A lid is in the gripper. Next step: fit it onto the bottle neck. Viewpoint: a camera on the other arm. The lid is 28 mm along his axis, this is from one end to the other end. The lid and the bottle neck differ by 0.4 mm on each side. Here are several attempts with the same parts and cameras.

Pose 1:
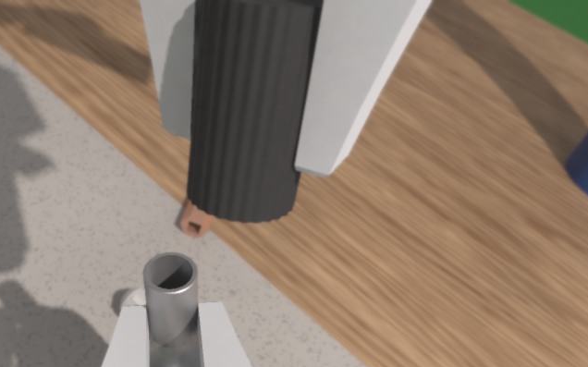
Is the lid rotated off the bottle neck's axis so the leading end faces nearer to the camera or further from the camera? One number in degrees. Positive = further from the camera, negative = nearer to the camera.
-14

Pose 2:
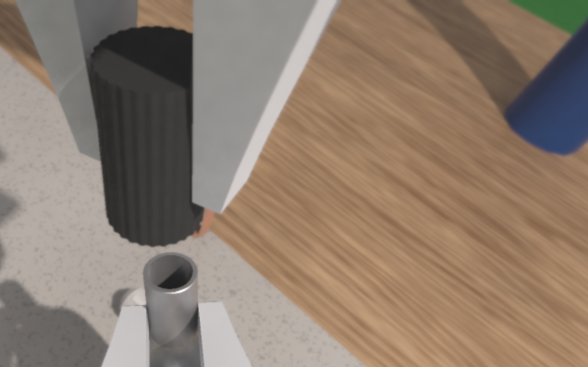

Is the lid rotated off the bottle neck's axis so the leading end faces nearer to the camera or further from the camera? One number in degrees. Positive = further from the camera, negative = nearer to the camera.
+2

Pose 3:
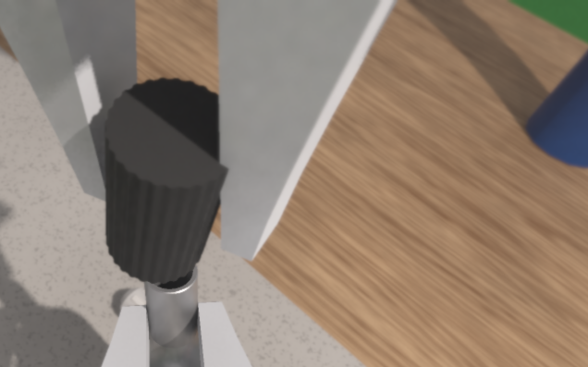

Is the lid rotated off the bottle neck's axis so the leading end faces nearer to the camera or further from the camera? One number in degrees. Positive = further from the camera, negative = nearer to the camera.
+17

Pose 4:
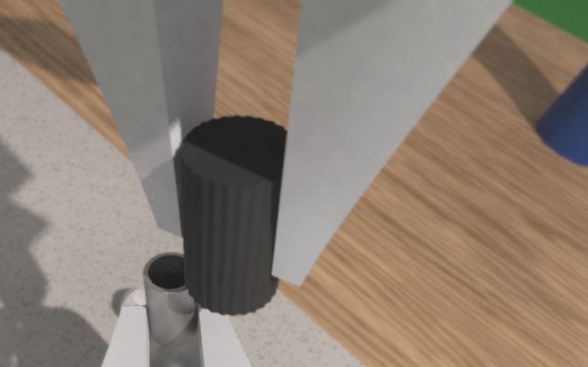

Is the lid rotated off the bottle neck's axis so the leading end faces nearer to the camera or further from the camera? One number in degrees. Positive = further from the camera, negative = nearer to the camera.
-1

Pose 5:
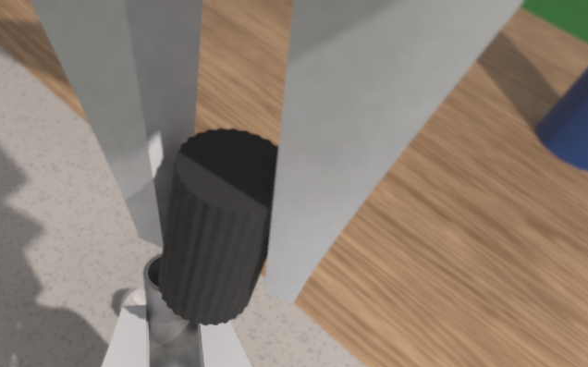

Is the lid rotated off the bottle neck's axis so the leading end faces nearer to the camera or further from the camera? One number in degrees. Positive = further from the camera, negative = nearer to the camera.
+4

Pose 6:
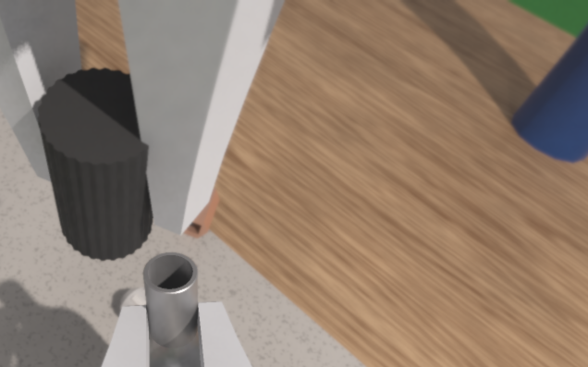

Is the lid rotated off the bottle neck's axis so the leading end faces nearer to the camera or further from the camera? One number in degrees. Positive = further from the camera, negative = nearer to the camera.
+16

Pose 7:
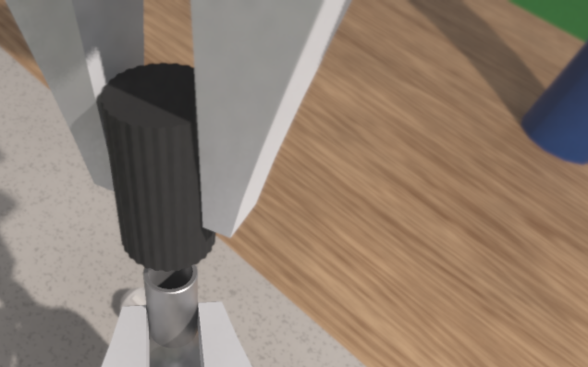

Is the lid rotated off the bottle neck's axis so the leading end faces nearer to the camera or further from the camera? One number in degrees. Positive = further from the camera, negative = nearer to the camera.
0

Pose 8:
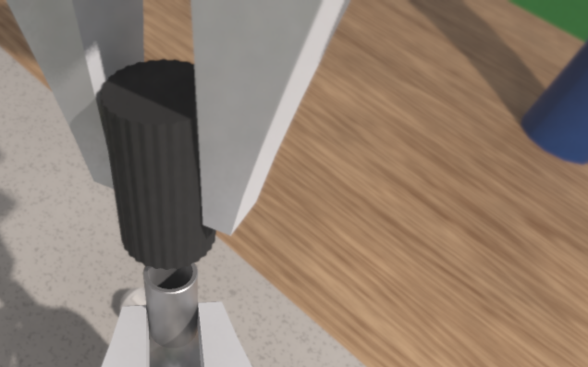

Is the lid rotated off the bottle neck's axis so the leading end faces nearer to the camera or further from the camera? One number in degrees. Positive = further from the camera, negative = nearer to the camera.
0
